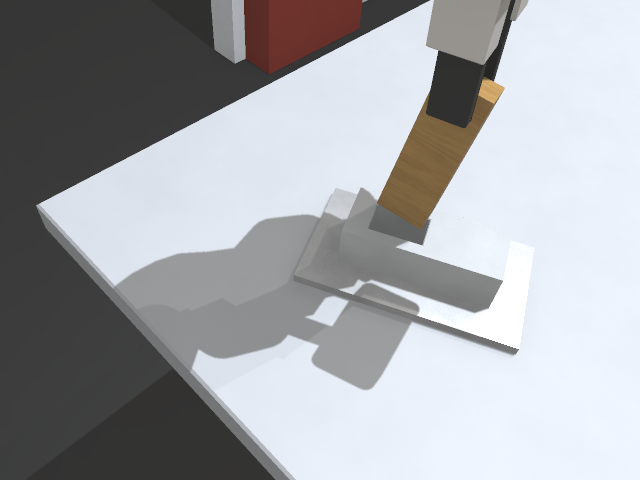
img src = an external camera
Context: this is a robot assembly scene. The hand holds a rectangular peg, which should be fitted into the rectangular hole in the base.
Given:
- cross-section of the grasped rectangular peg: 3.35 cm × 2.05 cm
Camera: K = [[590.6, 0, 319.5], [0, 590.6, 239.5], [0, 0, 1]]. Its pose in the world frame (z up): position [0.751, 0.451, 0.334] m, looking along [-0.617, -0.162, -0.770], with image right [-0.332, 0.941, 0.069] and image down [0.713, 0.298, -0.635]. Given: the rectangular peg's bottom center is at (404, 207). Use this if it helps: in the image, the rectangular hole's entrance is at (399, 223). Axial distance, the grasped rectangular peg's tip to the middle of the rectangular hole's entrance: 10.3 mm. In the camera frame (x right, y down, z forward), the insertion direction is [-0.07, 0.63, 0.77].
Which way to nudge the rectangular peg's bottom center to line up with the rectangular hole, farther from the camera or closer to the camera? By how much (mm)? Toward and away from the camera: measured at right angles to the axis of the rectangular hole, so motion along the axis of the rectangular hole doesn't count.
5.6 mm closer

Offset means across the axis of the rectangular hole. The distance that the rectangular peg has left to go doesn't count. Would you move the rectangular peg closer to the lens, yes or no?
Yes

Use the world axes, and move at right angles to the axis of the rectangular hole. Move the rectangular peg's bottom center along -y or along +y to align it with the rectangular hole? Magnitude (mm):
0.1 mm -y

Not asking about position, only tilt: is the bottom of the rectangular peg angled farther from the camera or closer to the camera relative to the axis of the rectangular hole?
closer

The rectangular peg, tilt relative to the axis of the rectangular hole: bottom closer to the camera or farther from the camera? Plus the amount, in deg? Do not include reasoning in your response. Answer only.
4° closer

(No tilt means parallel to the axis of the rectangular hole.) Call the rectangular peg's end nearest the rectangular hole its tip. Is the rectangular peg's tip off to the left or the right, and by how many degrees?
The left, 10°

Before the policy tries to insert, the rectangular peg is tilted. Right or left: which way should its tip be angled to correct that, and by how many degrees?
Right, 10 degrees

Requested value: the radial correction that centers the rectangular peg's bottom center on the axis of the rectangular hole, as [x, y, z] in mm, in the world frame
[5.6, -0.1, 0.0]

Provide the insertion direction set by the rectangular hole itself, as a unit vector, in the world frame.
[0.00, 0.00, -1.00]

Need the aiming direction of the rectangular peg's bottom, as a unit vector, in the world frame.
[0.08, -0.17, -0.98]

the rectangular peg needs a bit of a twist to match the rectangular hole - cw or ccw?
ccw

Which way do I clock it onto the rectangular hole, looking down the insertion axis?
Counterclockwise

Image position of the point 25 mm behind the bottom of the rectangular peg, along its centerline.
(418, 181)

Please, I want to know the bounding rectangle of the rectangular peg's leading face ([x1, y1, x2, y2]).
[376, 186, 432, 229]

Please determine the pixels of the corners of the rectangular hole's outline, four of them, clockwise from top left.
(378, 203), (430, 219), (422, 244), (368, 228)

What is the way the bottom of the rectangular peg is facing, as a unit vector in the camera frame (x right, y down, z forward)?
[-0.25, 0.63, 0.74]

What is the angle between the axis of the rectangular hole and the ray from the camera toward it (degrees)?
43

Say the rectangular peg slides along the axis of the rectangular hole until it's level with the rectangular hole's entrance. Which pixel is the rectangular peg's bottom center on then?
(402, 218)
